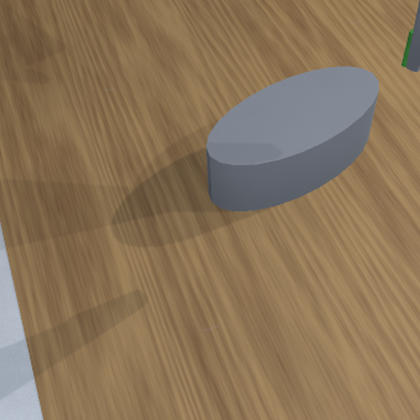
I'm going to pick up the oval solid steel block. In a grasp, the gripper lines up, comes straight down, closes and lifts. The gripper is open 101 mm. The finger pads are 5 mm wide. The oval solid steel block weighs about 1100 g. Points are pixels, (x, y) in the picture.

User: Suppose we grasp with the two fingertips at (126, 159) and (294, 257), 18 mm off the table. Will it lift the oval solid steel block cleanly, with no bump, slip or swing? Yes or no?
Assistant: No
